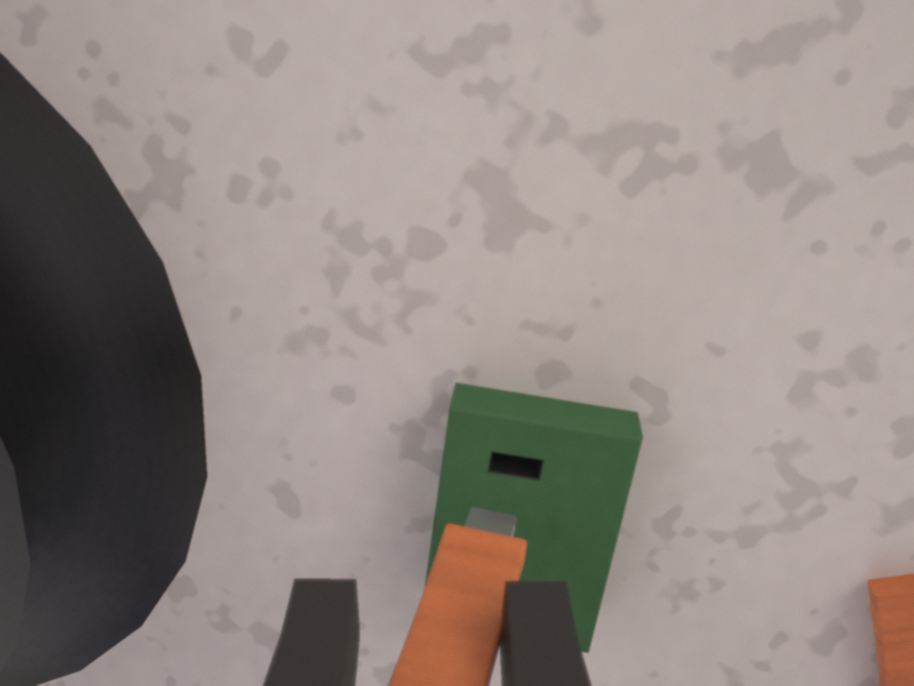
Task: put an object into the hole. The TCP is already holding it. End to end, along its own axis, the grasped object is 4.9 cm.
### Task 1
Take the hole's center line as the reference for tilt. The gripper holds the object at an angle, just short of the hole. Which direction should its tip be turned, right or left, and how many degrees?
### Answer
Left, 6.7 degrees
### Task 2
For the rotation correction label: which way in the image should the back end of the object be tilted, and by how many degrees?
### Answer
Right, 6.7°
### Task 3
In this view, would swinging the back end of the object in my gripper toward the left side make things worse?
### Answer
Yes
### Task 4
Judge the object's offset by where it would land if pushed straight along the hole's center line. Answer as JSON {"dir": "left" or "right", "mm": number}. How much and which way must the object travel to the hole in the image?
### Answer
{"dir": "right", "mm": 2.1}
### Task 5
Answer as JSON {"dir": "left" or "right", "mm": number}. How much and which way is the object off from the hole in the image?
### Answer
{"dir": "left", "mm": 2.1}
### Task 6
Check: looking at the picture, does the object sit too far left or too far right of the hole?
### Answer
Too far left
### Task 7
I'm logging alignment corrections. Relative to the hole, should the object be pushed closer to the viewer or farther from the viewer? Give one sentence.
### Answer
It should be pushed closer to the viewer.
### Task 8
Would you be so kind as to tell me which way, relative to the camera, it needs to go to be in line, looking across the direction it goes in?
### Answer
Toward the camera
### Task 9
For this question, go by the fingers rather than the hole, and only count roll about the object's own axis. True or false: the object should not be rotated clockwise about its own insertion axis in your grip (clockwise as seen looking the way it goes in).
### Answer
True
